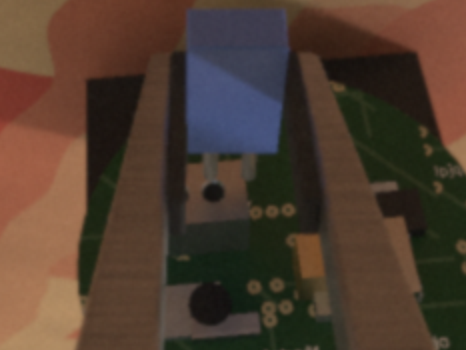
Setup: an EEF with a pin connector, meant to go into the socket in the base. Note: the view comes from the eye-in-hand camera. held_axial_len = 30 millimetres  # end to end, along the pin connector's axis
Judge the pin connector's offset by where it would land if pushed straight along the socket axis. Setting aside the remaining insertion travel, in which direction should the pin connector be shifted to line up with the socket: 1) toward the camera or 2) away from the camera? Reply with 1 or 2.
1
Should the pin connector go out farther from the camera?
No
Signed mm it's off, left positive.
-4.7 mm
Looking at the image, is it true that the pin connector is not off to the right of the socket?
No
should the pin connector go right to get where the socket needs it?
no
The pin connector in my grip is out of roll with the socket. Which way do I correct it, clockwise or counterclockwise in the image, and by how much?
Counterclockwise, by 4°.
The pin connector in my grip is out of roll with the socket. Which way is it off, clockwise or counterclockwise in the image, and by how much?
Clockwise, by 4°.
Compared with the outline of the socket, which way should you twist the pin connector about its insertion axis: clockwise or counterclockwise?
Twist it counterclockwise.
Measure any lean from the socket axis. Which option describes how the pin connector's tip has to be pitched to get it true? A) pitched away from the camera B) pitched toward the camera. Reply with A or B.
A
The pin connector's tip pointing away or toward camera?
toward
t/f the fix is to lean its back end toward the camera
true
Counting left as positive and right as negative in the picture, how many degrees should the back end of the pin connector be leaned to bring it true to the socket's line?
2°
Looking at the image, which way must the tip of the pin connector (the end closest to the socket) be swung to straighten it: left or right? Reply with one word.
right
